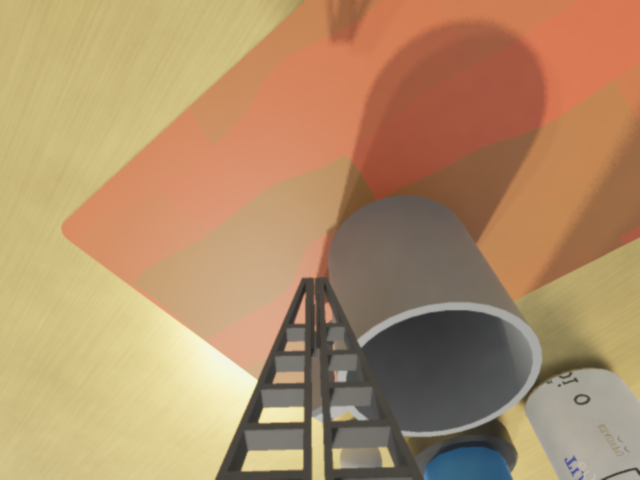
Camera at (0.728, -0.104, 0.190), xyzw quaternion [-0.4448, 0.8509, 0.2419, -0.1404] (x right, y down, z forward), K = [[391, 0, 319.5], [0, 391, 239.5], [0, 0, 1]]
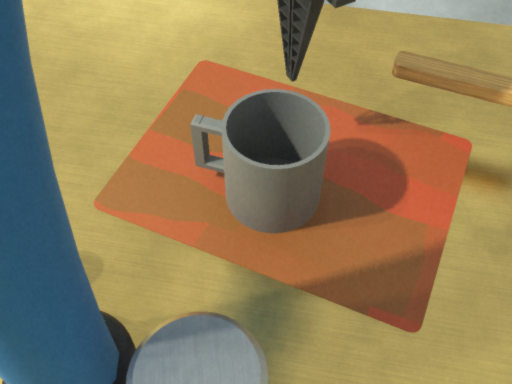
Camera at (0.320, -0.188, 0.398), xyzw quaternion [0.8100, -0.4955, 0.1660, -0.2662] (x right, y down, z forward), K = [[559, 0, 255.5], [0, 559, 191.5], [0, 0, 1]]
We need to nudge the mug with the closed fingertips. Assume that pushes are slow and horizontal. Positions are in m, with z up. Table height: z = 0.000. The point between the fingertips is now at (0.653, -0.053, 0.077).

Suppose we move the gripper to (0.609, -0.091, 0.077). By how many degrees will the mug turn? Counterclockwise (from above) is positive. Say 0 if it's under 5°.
-27

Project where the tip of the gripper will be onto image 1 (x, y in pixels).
(459, 310)

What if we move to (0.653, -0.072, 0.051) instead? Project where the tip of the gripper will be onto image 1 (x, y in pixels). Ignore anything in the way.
(352, 221)

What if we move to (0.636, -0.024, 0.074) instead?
(279, 336)

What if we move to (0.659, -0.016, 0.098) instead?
(217, 361)
